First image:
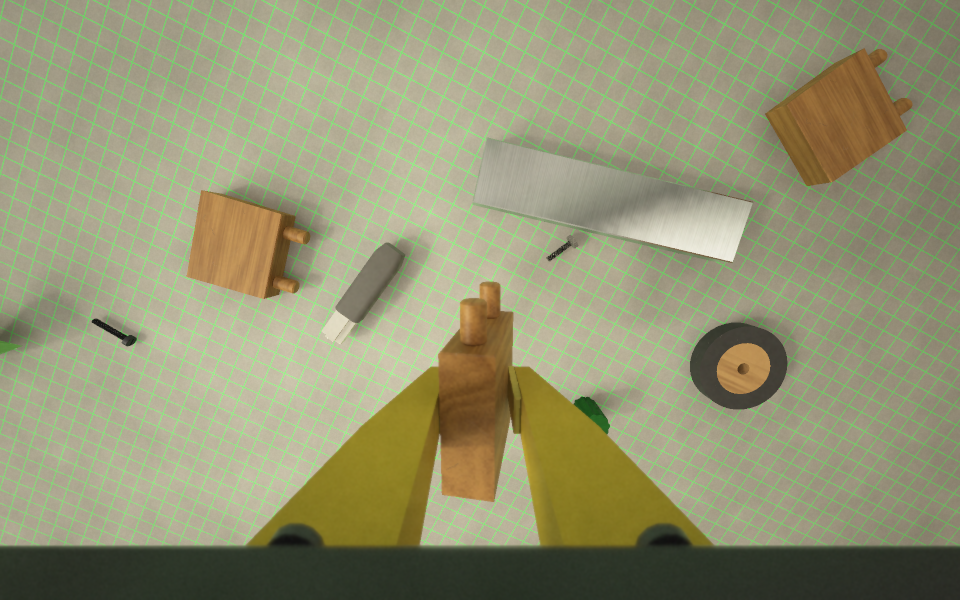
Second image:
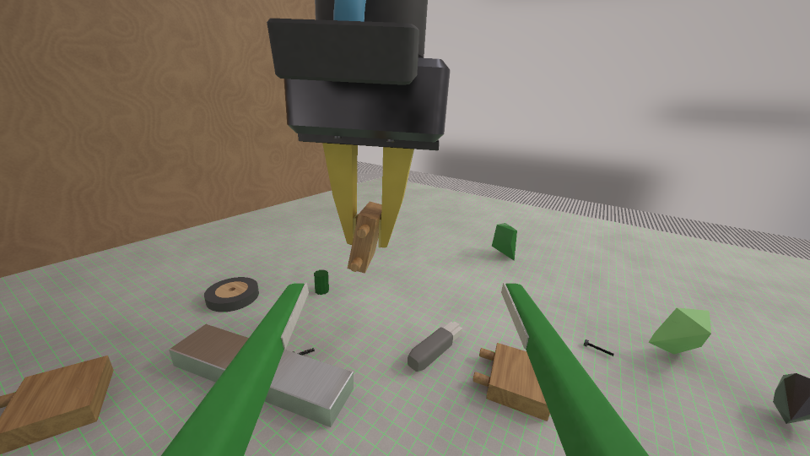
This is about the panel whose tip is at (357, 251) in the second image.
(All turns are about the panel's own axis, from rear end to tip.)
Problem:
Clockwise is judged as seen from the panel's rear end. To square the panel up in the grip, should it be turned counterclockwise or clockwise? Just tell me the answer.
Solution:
clockwise
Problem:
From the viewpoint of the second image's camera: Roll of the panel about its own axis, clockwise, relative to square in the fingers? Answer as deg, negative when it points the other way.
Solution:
11
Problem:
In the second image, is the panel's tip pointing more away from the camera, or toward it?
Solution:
toward
